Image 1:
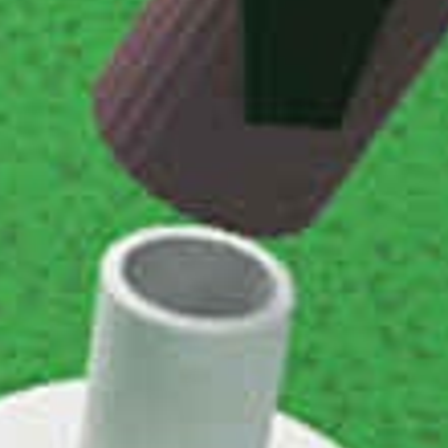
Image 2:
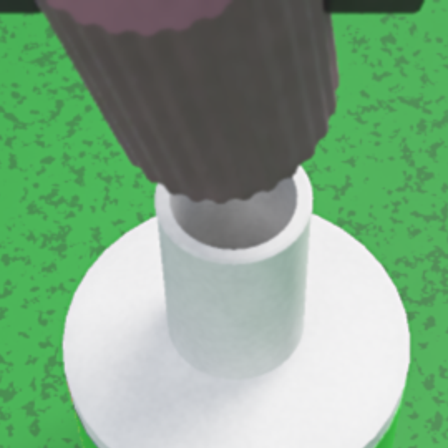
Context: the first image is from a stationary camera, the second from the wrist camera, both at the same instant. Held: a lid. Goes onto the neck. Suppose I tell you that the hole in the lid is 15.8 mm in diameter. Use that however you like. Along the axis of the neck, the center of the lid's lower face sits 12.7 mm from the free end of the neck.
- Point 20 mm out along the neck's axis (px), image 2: (230,26)
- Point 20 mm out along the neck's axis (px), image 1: (229,62)

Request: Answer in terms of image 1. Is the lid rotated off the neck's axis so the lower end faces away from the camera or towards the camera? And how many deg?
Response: 5° away

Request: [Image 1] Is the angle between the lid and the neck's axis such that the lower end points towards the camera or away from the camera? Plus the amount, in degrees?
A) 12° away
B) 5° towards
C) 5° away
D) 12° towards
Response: C
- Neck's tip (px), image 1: (198,277)
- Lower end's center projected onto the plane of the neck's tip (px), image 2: (225,189)
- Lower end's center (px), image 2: (222,87)

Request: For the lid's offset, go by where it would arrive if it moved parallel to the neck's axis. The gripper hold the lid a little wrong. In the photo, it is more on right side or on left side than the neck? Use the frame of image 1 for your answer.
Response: Left side

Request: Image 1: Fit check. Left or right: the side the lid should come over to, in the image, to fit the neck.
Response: Right
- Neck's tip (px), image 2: (233,196)

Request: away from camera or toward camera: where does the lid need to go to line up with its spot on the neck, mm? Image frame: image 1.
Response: away from camera, 0.9 mm

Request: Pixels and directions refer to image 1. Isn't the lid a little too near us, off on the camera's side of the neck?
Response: Yes

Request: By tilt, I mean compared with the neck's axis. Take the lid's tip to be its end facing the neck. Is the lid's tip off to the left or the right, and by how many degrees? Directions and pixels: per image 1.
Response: The left, 20°

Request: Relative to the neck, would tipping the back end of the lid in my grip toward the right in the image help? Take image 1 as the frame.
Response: No
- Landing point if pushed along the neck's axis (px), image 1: (187,281)
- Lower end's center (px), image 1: (206,146)
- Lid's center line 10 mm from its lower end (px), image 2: (202,30)

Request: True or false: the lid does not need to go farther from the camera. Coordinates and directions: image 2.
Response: True
